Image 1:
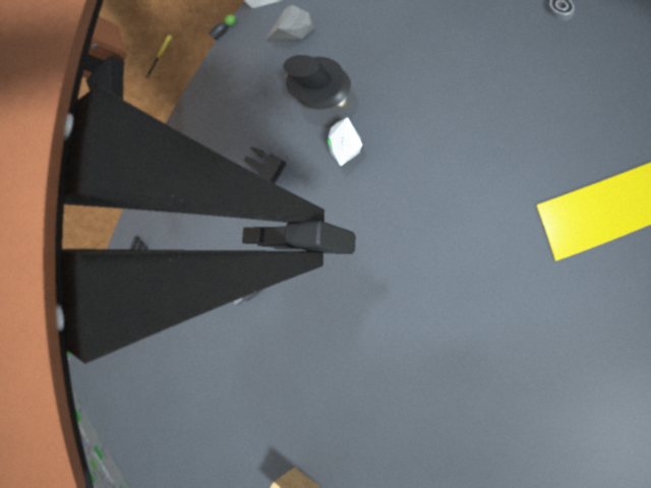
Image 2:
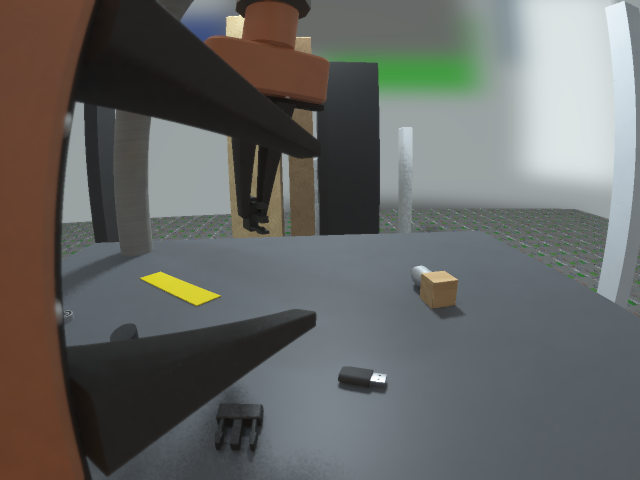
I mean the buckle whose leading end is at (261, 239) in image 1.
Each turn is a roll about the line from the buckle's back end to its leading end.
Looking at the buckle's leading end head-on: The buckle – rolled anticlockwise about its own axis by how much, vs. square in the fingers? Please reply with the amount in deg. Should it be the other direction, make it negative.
6

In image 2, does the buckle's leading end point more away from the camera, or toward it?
Toward
